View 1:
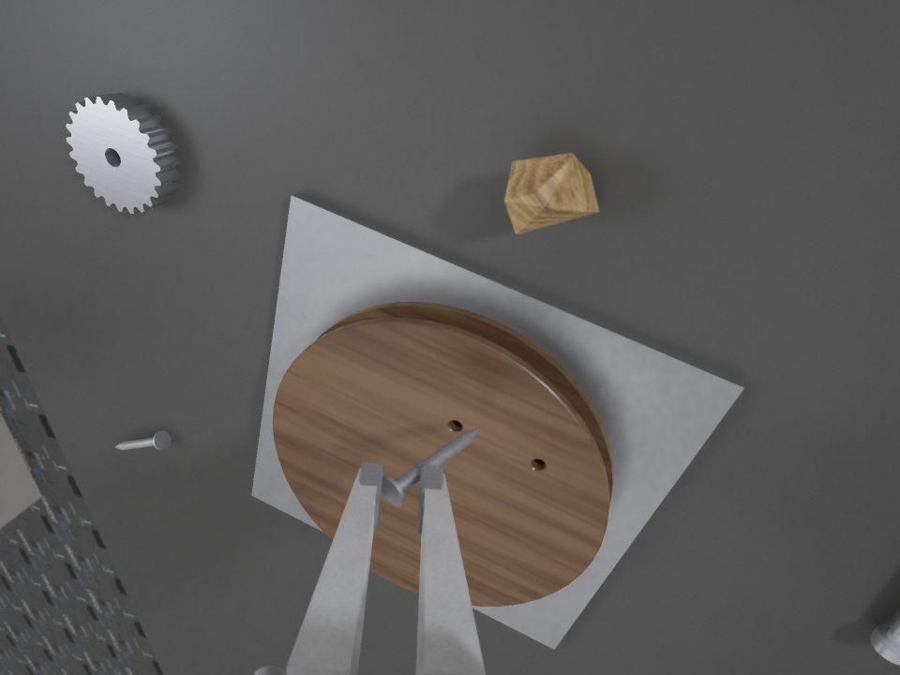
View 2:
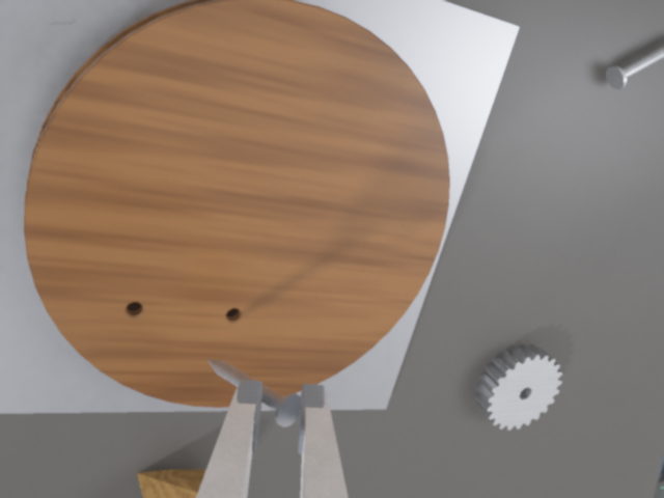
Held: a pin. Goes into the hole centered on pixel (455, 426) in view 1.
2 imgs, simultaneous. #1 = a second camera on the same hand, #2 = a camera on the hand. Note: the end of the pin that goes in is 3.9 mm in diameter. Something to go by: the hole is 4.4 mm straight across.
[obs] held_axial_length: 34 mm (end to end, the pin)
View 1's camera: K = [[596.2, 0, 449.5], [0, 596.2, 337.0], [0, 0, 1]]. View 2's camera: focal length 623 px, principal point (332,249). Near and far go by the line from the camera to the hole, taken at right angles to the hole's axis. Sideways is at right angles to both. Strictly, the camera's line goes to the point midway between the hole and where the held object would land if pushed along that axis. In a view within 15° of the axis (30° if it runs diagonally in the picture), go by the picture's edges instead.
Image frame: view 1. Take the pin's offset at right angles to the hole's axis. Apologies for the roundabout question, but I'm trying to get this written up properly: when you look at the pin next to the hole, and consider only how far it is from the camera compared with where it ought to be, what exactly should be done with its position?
Move it farther from the camera

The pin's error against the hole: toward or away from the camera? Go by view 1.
Toward

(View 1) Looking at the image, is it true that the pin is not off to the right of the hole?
No

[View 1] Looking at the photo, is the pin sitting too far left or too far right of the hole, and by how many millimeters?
Too far right, 6.5 mm

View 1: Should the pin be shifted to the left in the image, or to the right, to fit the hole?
It should be shifted to the left.

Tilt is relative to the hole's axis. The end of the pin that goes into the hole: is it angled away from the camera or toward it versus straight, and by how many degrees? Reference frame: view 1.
Toward the camera, 12°

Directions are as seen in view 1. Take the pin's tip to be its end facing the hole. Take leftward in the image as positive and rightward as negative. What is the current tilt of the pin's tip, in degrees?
-22°
